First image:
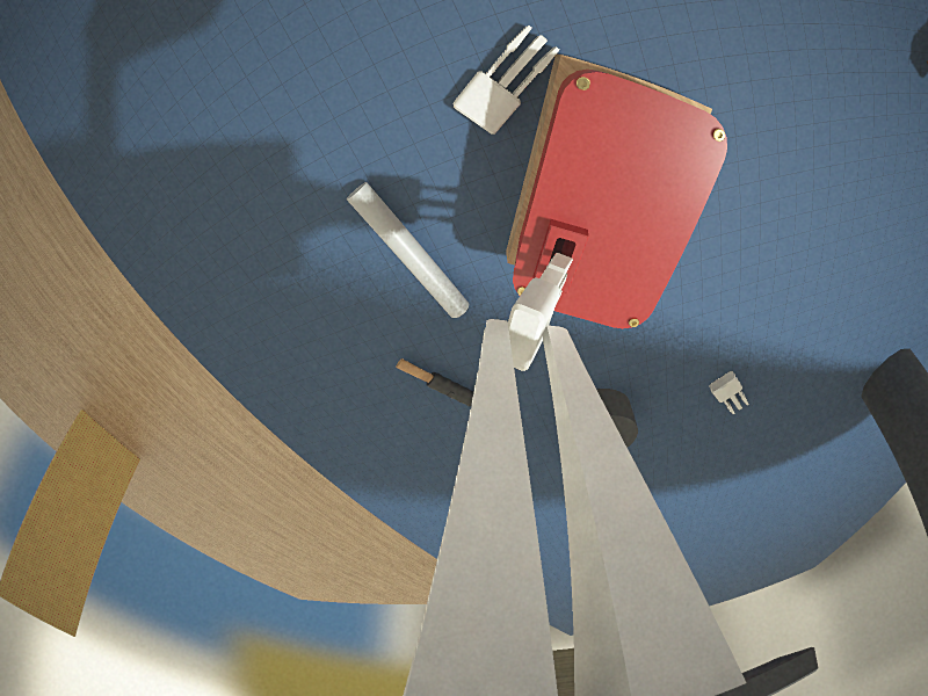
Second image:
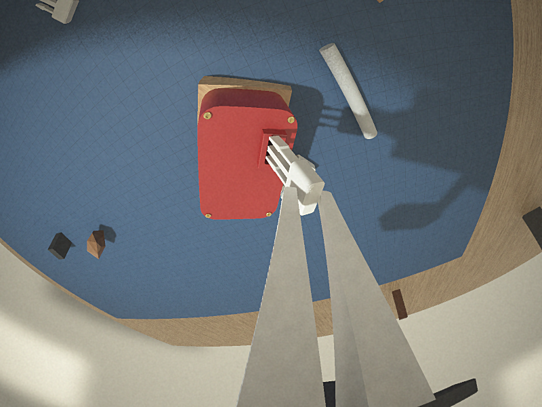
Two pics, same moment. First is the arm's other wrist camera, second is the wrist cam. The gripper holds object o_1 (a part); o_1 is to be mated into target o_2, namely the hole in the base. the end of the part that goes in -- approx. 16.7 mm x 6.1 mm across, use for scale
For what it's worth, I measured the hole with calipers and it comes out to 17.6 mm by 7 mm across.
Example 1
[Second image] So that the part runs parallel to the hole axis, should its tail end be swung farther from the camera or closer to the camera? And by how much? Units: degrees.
7° closer

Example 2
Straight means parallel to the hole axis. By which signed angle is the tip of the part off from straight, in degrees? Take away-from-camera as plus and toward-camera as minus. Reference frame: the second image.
-7°

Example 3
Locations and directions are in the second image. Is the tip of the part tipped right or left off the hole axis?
left

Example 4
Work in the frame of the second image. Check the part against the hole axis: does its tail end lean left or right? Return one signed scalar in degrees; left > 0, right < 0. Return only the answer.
-13

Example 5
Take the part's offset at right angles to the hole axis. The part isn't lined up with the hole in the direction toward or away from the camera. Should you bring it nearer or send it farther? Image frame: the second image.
Farther

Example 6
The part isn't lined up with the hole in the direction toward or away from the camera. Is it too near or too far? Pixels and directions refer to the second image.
Too near

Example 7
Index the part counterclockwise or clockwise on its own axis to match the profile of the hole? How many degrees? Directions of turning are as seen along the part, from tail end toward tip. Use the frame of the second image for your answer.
2° clockwise
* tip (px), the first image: (558, 273)
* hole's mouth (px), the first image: (559, 261)
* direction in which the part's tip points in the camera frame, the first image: [0.42, -0.55, 0.72]
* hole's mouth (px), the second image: (272, 152)
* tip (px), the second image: (272, 147)
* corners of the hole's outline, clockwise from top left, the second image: (268, 139), (280, 140), (275, 164), (264, 164)
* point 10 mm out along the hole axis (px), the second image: (275, 162)
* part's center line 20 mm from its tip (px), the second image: (288, 168)
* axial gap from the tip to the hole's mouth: 1 mm
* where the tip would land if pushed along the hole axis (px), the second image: (271, 146)
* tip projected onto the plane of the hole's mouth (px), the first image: (558, 272)

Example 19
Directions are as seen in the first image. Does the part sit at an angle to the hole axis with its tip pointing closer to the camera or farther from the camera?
farther

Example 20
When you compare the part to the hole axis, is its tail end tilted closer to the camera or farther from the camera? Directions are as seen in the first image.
closer
